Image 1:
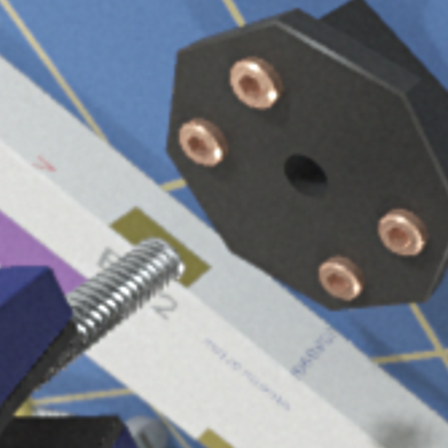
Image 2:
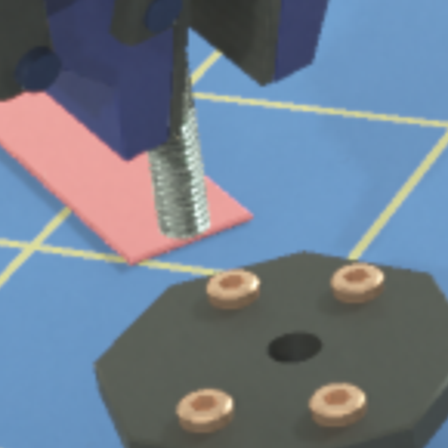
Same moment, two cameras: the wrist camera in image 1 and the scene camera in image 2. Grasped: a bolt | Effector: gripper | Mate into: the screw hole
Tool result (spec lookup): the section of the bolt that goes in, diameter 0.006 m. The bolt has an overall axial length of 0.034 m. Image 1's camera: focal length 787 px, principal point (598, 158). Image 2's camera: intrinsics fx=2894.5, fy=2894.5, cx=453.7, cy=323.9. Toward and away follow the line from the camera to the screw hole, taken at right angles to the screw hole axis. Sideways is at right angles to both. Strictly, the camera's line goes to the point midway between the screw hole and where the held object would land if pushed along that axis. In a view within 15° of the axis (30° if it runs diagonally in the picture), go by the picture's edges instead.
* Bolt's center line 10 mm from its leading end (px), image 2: (173, 147)
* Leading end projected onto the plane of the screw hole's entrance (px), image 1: (244, 193)

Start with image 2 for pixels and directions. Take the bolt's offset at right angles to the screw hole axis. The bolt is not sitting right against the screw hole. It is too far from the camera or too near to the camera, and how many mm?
Too far from the camera, by 6 mm.
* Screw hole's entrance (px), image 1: (305, 176)
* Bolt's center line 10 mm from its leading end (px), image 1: (92, 311)
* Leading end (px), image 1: (163, 257)
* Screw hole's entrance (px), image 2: (294, 347)
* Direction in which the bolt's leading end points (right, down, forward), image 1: [0.30, -0.47, 0.83]
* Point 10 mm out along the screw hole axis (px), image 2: (283, 271)
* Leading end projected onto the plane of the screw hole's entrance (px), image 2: (202, 334)
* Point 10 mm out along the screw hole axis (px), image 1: (253, 220)
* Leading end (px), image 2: (184, 227)
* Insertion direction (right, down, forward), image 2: [0.09, 0.84, 0.54]
